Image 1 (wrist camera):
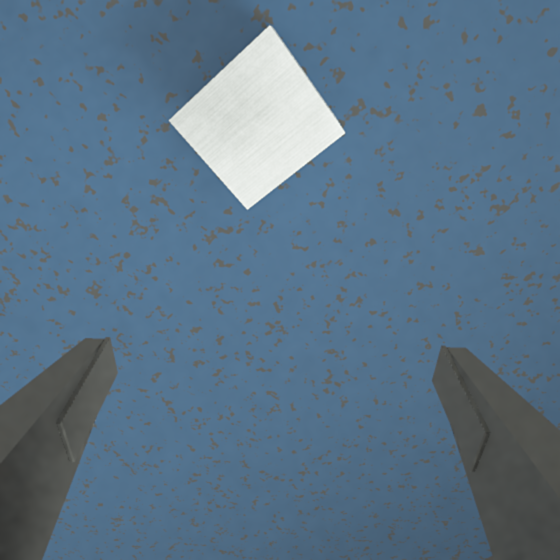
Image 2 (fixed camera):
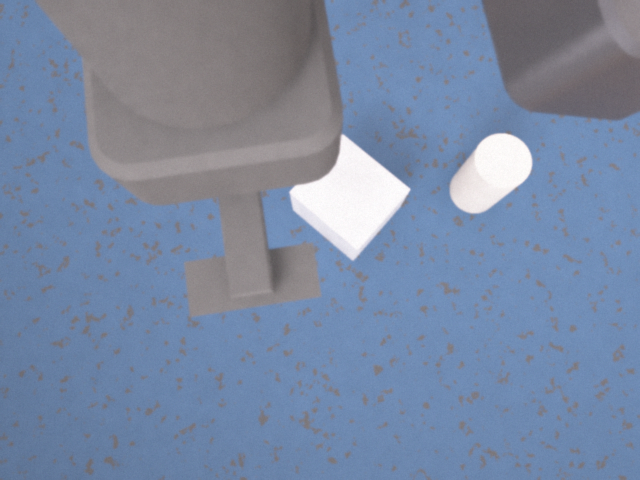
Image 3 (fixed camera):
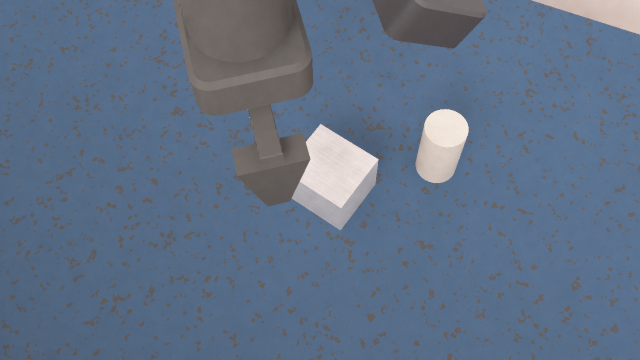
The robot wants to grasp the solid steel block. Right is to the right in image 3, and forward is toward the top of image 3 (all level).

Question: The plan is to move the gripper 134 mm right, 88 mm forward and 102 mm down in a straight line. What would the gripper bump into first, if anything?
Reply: The plastic cylinder
